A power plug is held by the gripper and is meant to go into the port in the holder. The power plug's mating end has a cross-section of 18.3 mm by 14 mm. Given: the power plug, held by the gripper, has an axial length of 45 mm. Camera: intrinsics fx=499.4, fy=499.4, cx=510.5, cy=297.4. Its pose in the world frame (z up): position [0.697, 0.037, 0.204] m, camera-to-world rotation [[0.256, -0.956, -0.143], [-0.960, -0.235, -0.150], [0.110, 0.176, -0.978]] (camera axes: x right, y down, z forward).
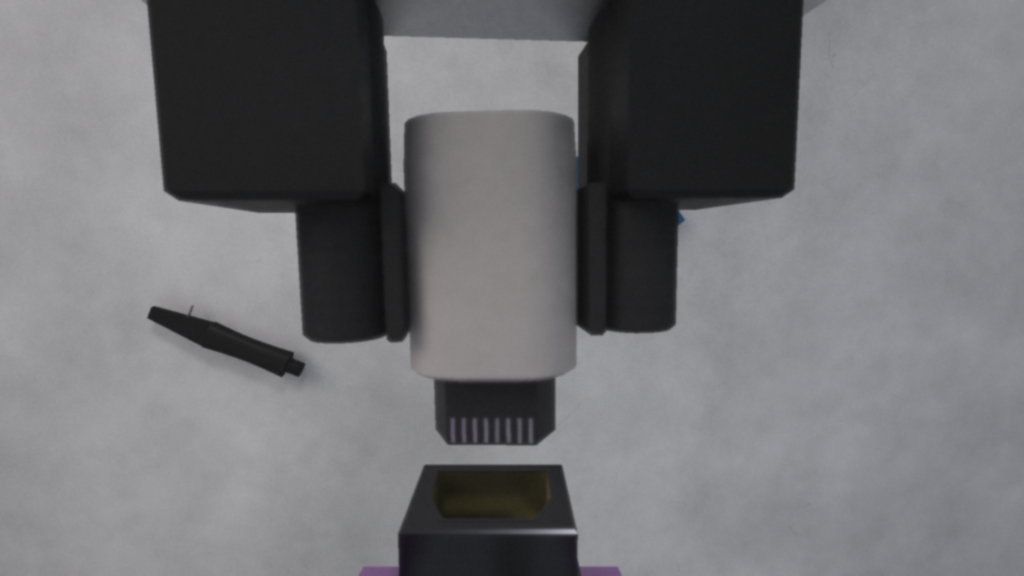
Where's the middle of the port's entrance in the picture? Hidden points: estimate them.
(490, 492)

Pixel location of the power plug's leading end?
(495, 427)

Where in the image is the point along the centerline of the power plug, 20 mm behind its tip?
(493, 298)

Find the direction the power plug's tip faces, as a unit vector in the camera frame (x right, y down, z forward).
[0.01, 0.99, 0.11]

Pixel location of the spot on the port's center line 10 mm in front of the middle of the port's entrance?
(490, 433)

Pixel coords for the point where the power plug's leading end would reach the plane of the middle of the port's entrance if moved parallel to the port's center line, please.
(496, 497)

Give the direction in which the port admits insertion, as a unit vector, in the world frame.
[-0.97, -0.25, 0.05]

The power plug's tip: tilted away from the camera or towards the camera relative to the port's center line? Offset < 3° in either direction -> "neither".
neither

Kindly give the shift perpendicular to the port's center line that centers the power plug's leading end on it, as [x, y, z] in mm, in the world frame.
[-0.3, 0.7, -1.6]

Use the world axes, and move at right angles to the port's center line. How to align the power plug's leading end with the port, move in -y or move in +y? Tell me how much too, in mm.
0.7 mm +y

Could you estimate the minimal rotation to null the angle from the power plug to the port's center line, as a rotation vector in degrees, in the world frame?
[0, -1, -1]

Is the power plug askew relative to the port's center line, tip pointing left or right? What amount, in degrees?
1° right

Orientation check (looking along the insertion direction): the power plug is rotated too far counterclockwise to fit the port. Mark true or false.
False

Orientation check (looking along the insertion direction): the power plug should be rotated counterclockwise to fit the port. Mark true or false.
True

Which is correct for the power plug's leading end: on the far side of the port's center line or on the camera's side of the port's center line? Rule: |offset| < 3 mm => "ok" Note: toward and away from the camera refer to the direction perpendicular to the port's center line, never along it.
ok
